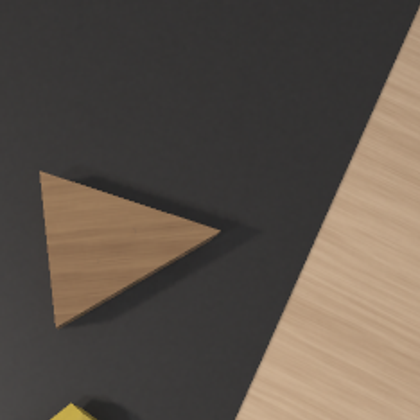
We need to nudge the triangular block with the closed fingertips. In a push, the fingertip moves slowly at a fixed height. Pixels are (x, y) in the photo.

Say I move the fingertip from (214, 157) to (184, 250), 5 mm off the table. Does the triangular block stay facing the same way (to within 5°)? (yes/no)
no
